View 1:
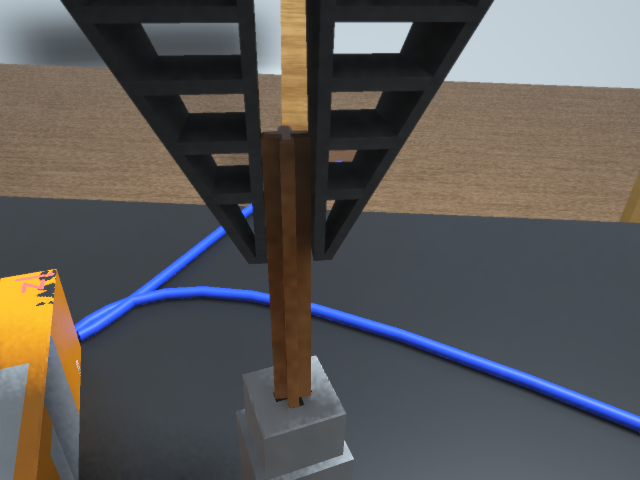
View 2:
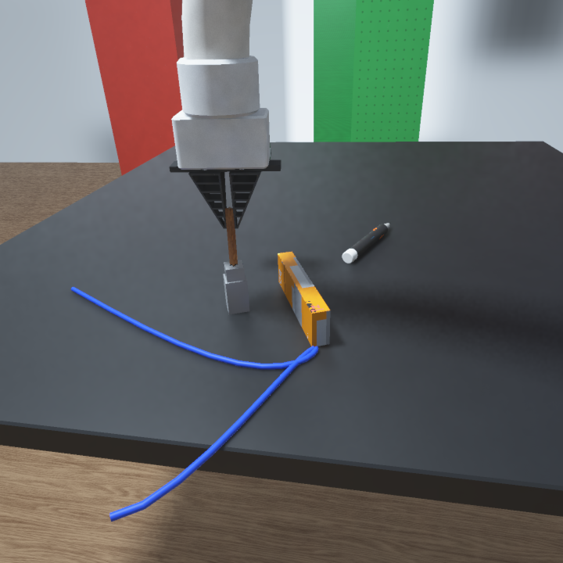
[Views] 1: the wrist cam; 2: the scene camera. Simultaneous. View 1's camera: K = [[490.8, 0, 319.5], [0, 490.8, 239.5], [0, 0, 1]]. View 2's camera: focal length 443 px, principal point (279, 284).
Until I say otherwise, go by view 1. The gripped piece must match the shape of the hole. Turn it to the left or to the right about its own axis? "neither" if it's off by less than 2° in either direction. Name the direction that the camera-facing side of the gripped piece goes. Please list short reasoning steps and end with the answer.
Across its tip, its midline runs from (277, 396) to (308, 393)
Matched to the hole, that would run from (277, 399) to (307, 390)
So it's rolled about 15° to the left
Answer: right
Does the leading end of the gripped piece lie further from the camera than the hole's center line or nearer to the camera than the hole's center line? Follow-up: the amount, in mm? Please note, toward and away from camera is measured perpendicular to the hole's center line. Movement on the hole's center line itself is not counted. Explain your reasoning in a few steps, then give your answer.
View 1: tip at (292, 394), hole at (292, 392)
View 2: tip at (233, 263), hole at (233, 264)
Let g be the gap along the axis, d the offset away from view 1's camera, and s the offset to the right in view 1
s ≈ 0.1 mm
In view 1 it looks -0.6 mm out along the axis: 0.65 g + 0.76 d = -0.6
In view 2 it looks 0.7 mm out along the axis: 0.9 g - 0.43 d + 0.1 s = 0.7
Solving: g = 0.3 mm, d = -1.0 mm
Answer: 1.0 mm nearer
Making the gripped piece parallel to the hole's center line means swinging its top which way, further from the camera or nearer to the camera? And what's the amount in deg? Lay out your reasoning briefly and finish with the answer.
Tip at (292, 394)
50 mm back along its center line: (287, 201)
If it were straight, that would be at (293, 204)
The difference has a component of 3.1 px further from the camera
At about 2.58 px/mm, that's 3.1 / 2.58 = 1.2 mm
Its top leans asin(1.2 / 50) = 1° that way, so its tip points nearer to the camera
Answer: 1° nearer
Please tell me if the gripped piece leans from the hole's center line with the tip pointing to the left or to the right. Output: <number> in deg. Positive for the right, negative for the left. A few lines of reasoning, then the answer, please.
Tip at (292, 394)
50 mm back along its center line: (287, 201)
If it were straight, that would be at (293, 204)
The difference has a component of 5.6 px to the left
At about 5.56 px/mm, that's 5.6 / 5.56 = 1.0 mm
Its top leans asin(1.0 / 50) = 1° that way, so its tip points to the right
Answer: 1
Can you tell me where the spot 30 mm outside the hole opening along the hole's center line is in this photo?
(292, 290)
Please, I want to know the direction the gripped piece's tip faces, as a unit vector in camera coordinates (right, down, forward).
[-0.01, 0.86, 0.51]
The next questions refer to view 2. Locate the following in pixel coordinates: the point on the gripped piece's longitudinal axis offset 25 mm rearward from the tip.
(232, 242)
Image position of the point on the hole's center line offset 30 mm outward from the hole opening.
(231, 238)
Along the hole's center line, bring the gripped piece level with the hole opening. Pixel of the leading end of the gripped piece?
(233, 264)
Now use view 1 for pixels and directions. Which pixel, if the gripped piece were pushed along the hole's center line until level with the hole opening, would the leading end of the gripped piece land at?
(292, 395)
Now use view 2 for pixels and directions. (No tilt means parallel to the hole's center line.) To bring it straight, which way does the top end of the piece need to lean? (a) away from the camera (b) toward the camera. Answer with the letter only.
a
